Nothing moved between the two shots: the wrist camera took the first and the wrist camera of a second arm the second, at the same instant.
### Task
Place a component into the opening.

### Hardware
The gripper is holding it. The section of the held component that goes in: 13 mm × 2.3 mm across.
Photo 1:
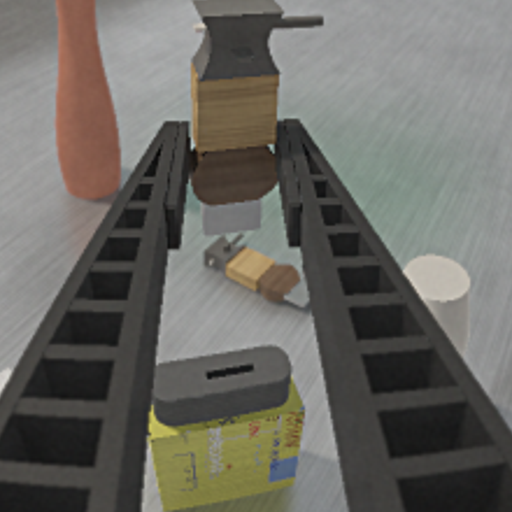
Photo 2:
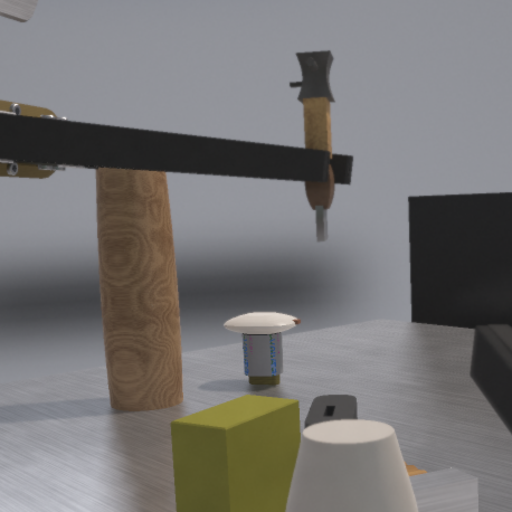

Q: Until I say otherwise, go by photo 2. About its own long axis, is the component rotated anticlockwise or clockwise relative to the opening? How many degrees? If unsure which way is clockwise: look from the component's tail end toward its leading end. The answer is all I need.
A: 0°
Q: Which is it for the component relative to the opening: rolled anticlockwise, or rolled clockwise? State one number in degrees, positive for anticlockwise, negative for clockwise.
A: 0
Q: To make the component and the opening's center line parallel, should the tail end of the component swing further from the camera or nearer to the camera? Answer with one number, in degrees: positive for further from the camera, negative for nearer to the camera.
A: 0
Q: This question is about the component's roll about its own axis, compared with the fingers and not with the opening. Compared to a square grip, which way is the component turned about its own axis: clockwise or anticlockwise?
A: Anticlockwise
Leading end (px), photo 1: x=231, y=230
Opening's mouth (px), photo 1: x=230, y=371
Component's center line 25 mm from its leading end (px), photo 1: x=233, y=134
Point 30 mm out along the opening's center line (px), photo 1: x=230, y=296
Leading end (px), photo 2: x=322, y=240
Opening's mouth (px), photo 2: x=329, y=411
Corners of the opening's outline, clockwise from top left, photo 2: x=326, y=405, x=335, y=405, x=332, y=416, x=323, y=416
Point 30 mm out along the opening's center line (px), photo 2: x=325, y=312
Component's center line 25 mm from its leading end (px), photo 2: x=319, y=154
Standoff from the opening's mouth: 51.5 mm
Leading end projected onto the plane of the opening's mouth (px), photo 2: x=329, y=411
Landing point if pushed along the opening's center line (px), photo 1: x=230, y=371
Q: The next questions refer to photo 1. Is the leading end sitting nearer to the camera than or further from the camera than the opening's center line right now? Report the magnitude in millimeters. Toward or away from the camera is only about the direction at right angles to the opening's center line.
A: 0.0 mm
